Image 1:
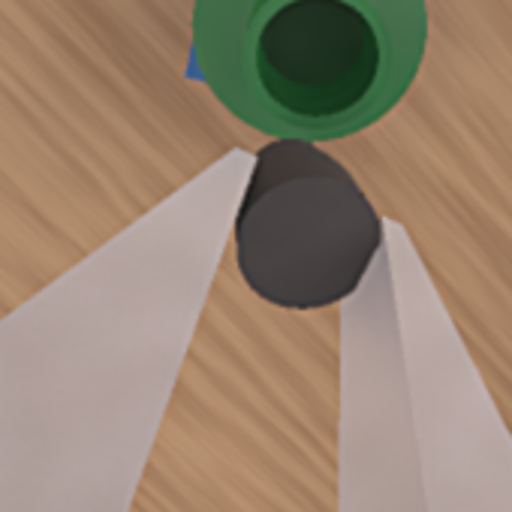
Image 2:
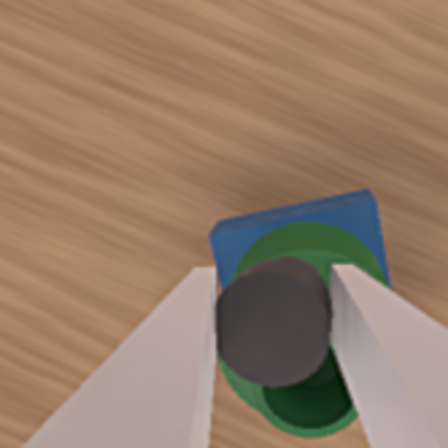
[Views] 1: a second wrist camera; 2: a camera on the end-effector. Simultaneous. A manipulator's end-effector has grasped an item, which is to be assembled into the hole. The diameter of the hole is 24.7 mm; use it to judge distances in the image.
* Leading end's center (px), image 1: [288, 179]
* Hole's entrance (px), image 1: [317, 57]
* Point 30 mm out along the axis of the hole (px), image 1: [327, 96]
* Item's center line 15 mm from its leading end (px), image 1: [299, 212]
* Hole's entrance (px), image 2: [309, 386]
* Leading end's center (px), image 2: [289, 292]
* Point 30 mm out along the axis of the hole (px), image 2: [311, 445]
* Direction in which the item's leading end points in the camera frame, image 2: [0.24, -0.30, 0.92]
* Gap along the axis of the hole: 1 mm
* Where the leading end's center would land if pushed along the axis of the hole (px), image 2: [289, 291]
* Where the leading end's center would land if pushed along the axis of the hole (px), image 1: [287, 177]
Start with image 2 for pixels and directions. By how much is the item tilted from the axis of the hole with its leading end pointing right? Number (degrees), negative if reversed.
+8
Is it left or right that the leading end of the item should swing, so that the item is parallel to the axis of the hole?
Left
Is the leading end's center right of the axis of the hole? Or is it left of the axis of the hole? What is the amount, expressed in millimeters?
5 mm left
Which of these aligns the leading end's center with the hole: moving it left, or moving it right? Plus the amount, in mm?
5 mm right
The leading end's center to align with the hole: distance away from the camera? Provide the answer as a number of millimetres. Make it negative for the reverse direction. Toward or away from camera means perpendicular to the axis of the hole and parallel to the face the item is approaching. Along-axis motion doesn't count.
+25
